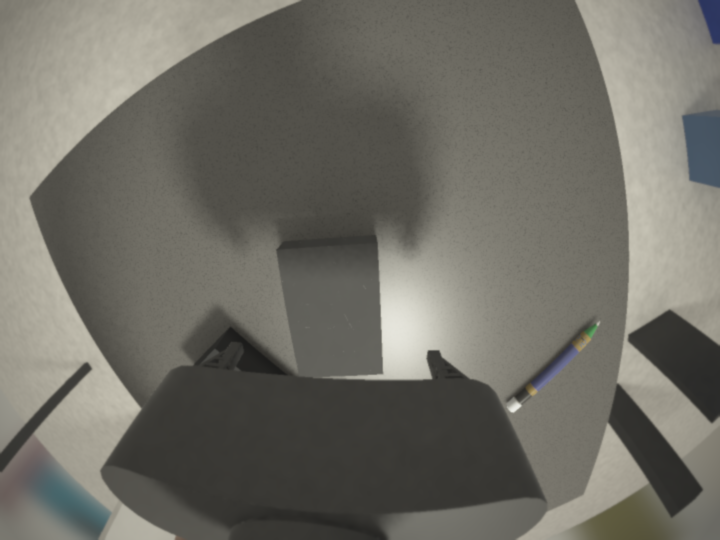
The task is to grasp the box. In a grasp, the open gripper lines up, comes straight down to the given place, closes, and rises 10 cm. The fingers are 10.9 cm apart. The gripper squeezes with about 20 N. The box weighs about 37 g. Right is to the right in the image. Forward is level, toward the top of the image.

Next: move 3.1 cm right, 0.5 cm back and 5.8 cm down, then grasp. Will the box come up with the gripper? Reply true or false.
false

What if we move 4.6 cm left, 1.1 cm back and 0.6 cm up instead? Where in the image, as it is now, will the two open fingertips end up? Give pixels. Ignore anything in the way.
(180, 361) and (348, 377)

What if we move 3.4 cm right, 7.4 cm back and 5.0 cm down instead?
(316, 387) and (445, 388)
